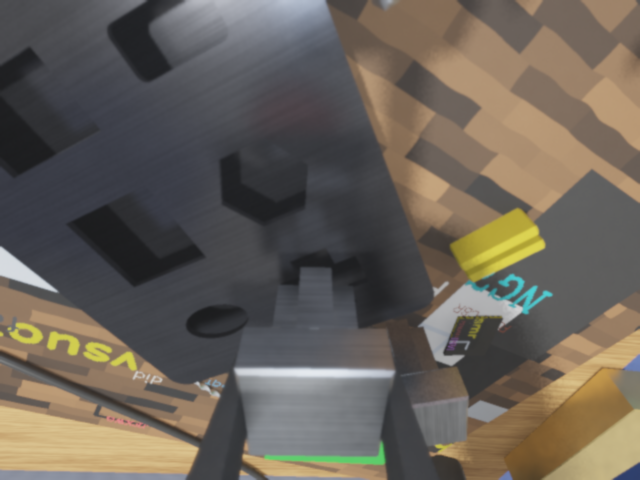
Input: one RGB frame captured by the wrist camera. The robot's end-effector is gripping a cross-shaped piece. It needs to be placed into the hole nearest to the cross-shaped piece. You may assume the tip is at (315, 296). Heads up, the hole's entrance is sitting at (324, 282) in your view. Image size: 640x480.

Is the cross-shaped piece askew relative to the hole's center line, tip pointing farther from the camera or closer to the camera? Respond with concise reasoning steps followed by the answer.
Tip at (315, 296)
30 mm back along its center line: (314, 361)
If it were straight, that would be at (319, 365)
The difference has a component of 4.5 px closer to the camera
At about 1.89 px/mm, that's 4.5 / 1.89 = 2.4 mm
Its back end leans asin(2.4 / 30) = 5° that way, so its tip points farther from the camera
So: Farther
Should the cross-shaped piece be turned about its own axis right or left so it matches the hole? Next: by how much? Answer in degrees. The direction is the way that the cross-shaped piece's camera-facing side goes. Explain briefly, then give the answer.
Across its tip, its midline runs from (279, 296) to (351, 297)
Matched to the hole, that would run from (283, 307) to (349, 285)
So it's rolled about 25° right
So: Left, 25°
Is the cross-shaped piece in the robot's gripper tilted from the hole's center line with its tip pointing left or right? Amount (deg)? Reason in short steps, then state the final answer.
Tip at (315, 296)
30 mm back along its center line: (314, 361)
If it were straight, that would be at (319, 365)
The difference has a component of 4.4 px left
At about 3.17 px/mm, that's 4.4 / 3.17 = 1.4 mm
Its back end leans asin(1.4 / 30) = 3° that way, so its tip points right
So: Right, 3°
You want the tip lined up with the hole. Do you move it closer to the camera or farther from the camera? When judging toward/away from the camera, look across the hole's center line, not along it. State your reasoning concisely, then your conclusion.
Tip at (315, 296), hole at (324, 282)
Gap along the axis ≈ 5.6 mm
Pushed straight in, it lands at (314, 286)
Its miss has a component of 2.9 px farther from the camera
Scale that way ≈ 1.84 px/mm
Offset = 2.9 / 1.84 = 1.6 mm
So: Closer
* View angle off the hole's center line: 44°
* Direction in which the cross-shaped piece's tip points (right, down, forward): [0.01, -0.53, 0.85]
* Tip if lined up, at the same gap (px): (325, 293)
